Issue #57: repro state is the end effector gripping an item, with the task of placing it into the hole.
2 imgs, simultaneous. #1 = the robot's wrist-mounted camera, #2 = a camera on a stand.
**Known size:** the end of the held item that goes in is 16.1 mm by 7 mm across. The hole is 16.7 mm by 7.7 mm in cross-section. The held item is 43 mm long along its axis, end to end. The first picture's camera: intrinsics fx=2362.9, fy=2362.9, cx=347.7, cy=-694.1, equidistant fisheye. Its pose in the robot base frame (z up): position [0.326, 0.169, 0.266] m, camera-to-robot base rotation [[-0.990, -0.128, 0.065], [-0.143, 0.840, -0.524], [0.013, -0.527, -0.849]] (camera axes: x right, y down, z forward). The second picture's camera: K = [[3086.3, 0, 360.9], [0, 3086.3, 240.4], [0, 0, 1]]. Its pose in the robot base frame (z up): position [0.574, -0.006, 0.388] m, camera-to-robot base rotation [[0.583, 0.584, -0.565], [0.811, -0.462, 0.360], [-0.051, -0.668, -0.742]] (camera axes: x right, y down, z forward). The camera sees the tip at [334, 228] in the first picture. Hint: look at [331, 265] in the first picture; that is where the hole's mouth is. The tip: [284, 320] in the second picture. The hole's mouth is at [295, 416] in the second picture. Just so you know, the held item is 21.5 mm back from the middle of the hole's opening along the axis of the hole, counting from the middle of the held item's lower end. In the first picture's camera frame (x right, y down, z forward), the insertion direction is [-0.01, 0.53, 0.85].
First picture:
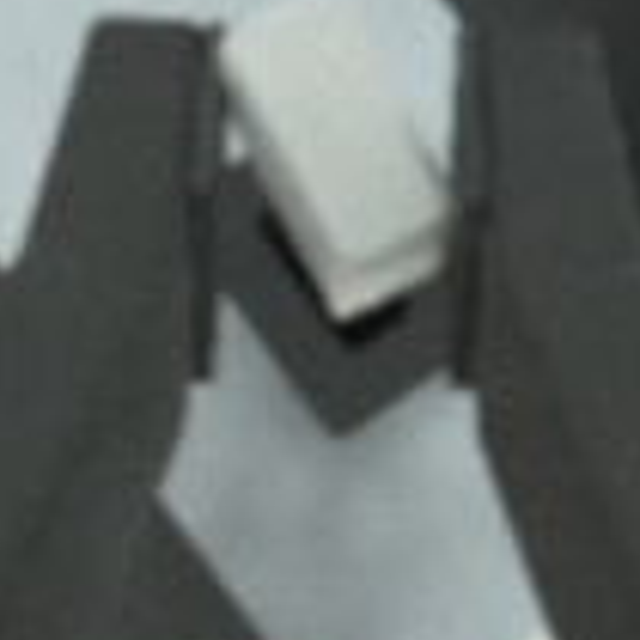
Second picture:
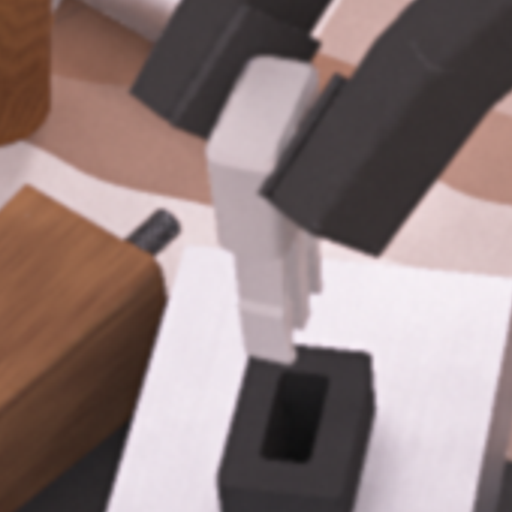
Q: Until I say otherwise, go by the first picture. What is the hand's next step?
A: Roll the item 7° counterclockwise, as seen from its tail end. Then guide it straight in.
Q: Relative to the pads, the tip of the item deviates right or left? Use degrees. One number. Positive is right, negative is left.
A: 0
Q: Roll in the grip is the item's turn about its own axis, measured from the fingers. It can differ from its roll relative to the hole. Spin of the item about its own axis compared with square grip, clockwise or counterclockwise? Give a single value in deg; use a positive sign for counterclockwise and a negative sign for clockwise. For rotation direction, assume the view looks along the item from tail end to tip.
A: 30
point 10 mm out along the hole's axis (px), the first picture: [332, 249]
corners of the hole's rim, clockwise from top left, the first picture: [247, 218], [313, 173], [416, 311], [350, 357]
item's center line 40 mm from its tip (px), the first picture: [336, 135]
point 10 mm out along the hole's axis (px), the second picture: [290, 373]
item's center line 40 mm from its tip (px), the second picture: [263, 122]
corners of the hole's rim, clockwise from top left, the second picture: [280, 369], [331, 375], [310, 464], [257, 459]
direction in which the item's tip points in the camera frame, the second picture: [0.05, 0.67, 0.74]
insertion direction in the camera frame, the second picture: [0.05, 0.67, 0.74]
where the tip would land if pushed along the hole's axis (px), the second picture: [294, 416]
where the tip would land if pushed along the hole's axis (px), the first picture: [332, 264]
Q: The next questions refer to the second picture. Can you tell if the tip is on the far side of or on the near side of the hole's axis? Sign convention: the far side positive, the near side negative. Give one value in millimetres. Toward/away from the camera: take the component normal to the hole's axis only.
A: 0.0
